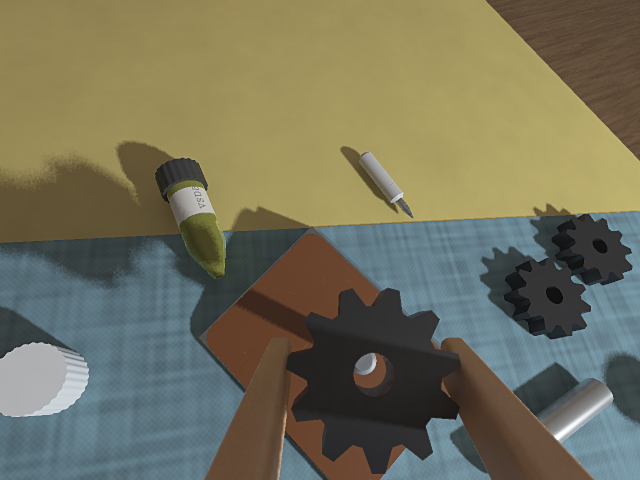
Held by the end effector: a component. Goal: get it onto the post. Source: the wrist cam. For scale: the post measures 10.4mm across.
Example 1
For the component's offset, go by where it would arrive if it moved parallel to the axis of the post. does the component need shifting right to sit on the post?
yes
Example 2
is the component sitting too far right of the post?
no
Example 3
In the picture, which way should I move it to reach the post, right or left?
right
